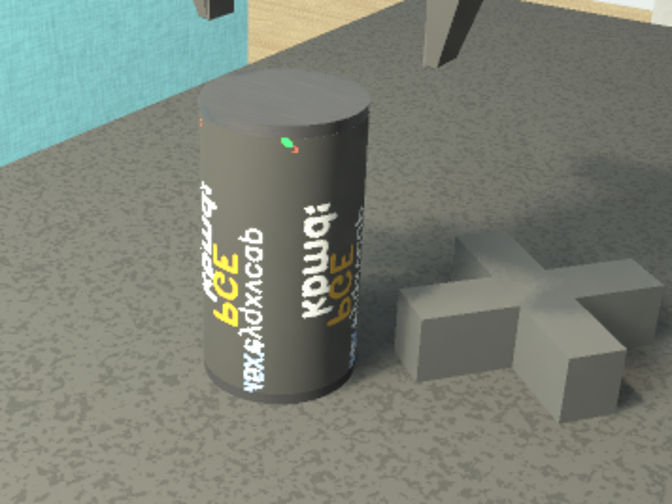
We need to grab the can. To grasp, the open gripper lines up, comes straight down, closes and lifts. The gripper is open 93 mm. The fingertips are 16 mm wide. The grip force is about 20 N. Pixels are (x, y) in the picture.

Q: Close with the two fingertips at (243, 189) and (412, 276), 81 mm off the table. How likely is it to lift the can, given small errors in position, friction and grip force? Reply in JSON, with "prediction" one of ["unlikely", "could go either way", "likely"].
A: {"prediction": "unlikely"}
